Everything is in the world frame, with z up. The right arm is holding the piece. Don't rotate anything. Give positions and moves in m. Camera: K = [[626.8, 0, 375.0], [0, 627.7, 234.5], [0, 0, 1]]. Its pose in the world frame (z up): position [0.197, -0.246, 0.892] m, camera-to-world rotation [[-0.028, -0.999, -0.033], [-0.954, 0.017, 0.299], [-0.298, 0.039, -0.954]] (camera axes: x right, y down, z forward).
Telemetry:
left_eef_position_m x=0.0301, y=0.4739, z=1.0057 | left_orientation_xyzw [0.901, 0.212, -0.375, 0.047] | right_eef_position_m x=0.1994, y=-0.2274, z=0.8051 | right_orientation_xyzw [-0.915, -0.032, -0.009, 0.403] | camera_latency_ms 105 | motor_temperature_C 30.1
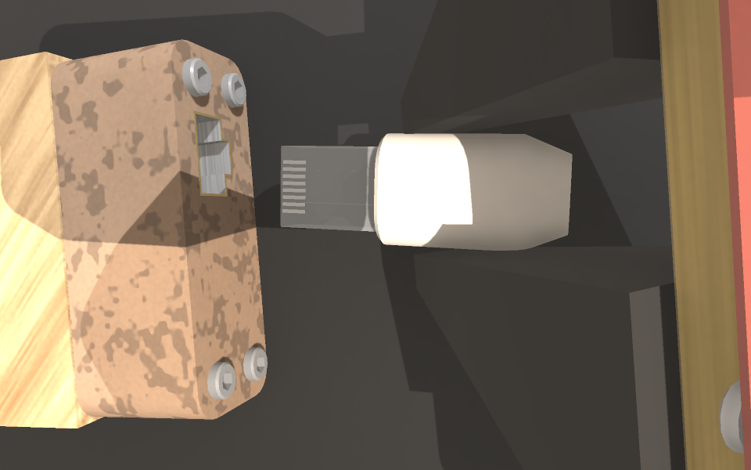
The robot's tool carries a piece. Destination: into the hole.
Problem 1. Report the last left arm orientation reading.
[0.901, 0.212, -0.375, 0.047]

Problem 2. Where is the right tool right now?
x=0.1994, y=-0.2274, z=0.8051

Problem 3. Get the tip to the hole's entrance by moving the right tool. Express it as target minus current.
x=0.0054, y=0.0137, z=-0.0011
